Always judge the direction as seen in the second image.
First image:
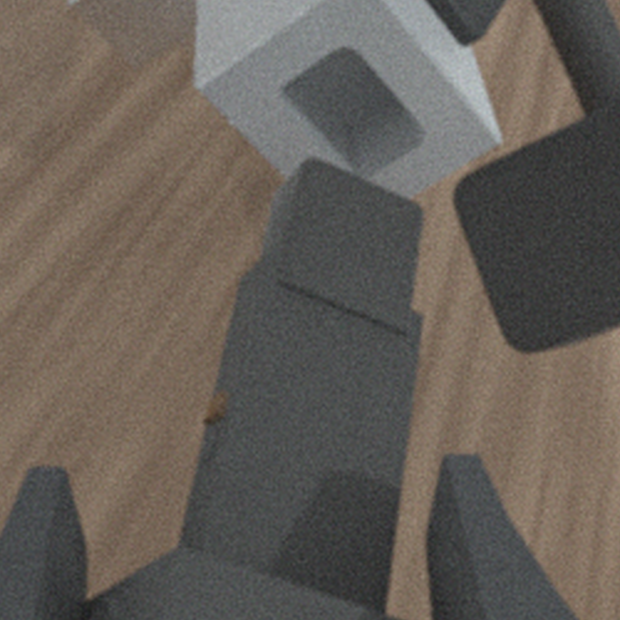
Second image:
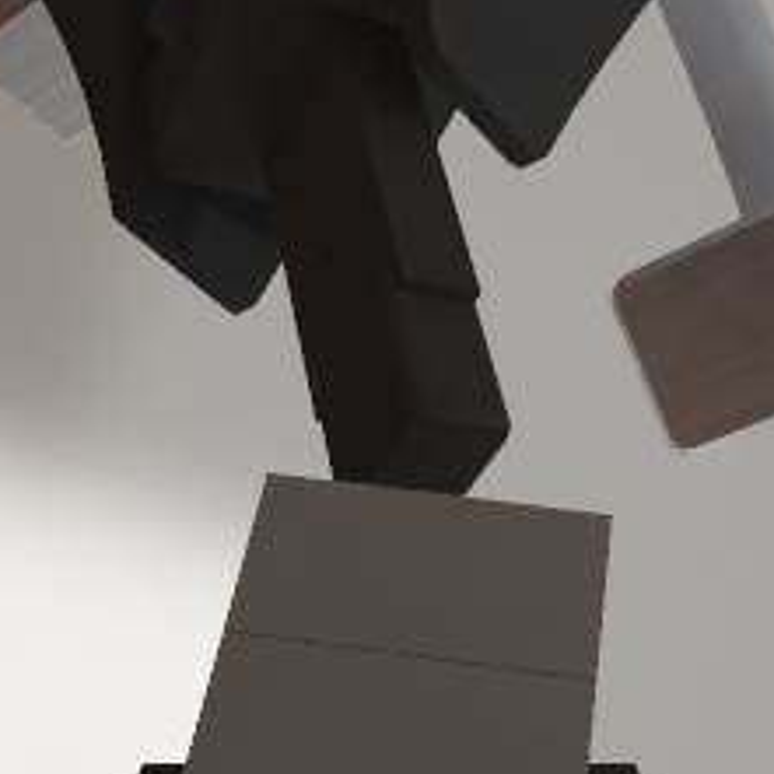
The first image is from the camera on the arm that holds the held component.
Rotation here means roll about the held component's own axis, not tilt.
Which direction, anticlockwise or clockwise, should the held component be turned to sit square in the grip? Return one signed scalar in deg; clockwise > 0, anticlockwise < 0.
25.4
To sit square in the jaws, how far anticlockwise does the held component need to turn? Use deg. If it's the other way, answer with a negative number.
-25.4
